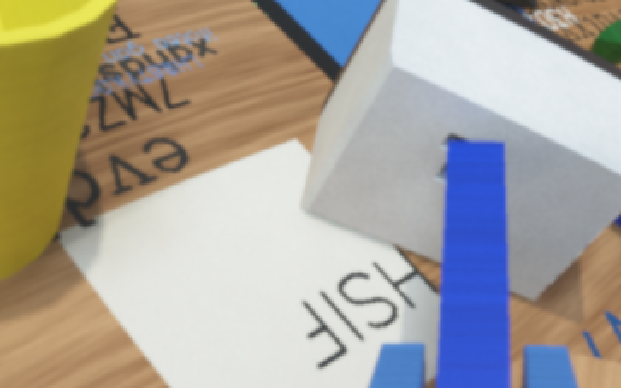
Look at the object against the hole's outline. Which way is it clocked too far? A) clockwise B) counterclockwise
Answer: B
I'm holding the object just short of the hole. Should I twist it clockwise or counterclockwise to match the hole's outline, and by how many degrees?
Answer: Clockwise, 29.7 degrees.
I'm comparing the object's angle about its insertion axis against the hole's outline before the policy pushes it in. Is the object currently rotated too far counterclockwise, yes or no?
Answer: Yes.
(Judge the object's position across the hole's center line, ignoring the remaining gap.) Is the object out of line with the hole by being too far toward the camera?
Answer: Yes
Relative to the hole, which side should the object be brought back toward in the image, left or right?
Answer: Left
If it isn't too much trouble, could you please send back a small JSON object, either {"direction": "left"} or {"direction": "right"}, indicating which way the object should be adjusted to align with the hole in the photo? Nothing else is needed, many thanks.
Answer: {"direction": "left"}
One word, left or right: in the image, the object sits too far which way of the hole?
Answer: right
